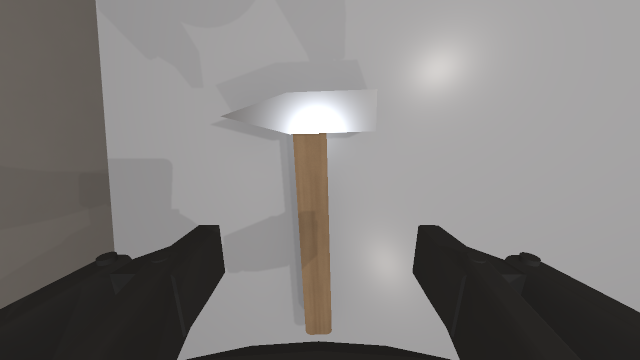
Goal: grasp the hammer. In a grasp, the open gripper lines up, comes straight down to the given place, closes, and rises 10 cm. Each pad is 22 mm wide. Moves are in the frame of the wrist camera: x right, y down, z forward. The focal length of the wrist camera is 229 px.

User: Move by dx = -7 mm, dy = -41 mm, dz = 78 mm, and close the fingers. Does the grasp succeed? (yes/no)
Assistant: yes
